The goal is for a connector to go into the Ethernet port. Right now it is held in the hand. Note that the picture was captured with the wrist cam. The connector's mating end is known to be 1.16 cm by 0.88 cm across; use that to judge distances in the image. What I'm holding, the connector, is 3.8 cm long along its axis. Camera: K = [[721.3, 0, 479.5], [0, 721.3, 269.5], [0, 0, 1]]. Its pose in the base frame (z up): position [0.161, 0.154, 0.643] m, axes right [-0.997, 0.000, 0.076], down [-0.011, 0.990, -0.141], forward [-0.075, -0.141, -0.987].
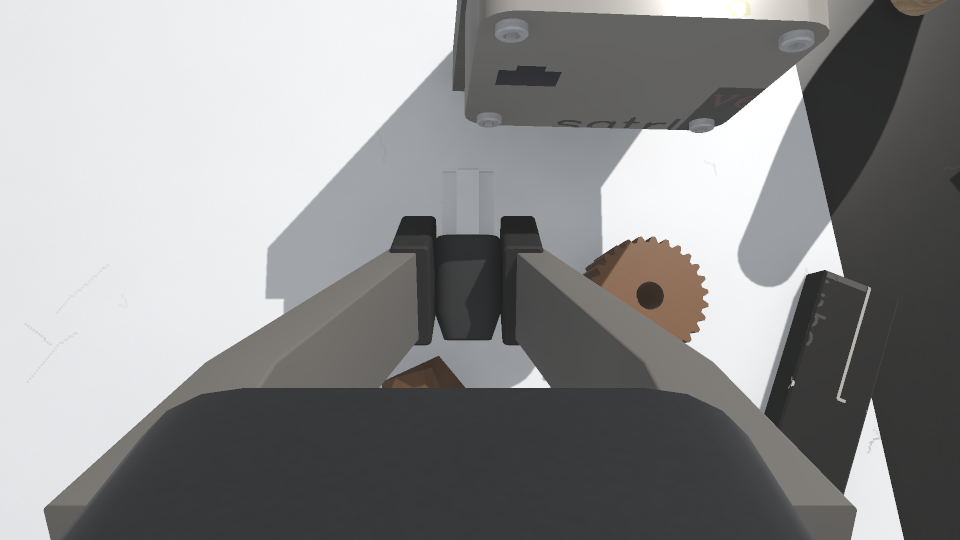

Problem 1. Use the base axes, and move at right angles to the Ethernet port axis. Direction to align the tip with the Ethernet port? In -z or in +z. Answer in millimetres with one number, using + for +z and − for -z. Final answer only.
27.9
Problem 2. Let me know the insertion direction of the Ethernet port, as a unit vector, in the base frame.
[0.00, -1.00, 0.00]
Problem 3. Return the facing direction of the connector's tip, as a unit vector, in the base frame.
[0.00, -1.00, 0.00]
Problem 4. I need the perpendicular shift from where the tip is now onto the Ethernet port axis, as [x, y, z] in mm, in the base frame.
[-9.9, 0.0, 27.9]
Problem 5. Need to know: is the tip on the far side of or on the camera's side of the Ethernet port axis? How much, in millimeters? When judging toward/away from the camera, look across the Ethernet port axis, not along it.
far side, 26.8 mm
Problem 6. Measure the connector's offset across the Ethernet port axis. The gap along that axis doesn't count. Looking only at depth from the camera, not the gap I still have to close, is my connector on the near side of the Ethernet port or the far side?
It's on the far side.
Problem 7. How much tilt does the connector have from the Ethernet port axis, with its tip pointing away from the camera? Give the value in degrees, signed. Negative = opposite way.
0
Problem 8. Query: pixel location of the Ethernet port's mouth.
(527, 78)
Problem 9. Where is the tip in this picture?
(468, 175)
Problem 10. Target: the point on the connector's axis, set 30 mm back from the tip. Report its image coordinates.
(467, 305)
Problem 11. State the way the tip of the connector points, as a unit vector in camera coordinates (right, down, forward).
[0.00, -0.99, 0.14]
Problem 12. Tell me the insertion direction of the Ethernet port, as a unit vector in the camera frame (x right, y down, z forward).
[0.00, -0.99, 0.14]
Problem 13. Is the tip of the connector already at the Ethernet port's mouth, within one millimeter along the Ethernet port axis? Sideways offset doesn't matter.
no
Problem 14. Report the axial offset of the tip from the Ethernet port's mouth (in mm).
11.8 mm
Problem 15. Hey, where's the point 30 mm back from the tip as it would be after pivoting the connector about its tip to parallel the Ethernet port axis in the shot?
(467, 305)
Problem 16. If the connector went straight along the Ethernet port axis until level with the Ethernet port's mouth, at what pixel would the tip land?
(468, 125)
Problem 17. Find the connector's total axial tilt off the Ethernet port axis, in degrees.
0°
